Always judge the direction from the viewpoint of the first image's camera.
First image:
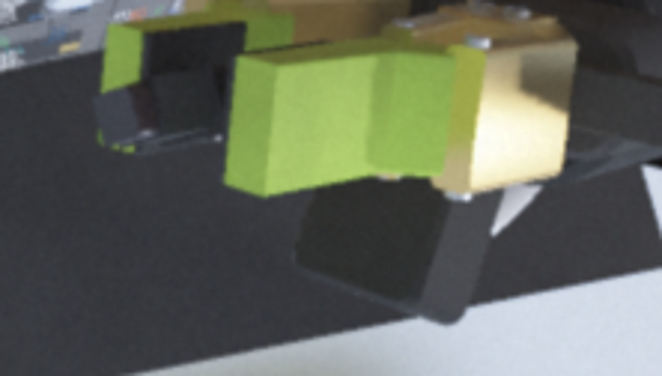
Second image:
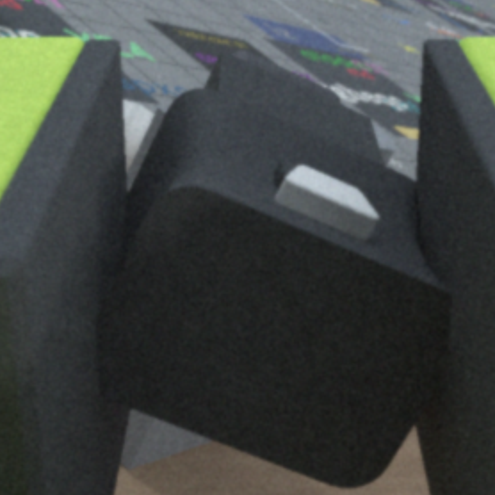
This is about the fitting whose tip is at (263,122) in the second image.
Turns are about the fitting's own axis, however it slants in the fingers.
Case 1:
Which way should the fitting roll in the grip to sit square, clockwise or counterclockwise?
clockwise
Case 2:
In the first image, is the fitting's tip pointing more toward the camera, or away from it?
toward
